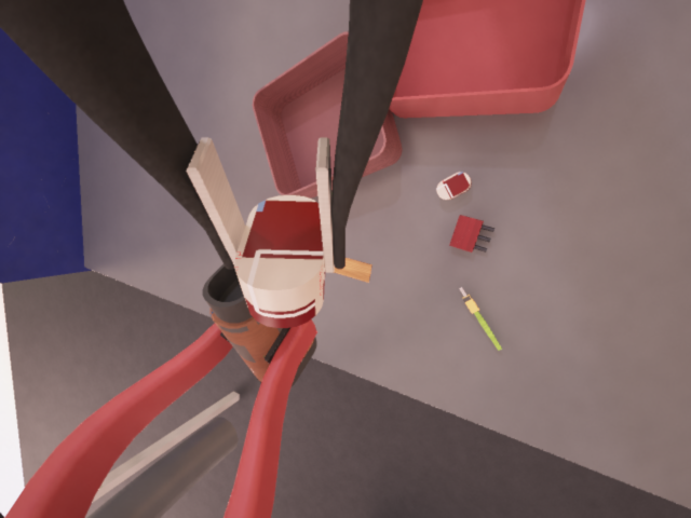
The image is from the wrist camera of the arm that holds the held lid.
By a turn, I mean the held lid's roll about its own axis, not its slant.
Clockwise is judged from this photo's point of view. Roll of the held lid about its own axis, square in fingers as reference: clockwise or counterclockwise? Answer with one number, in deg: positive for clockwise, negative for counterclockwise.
0.3
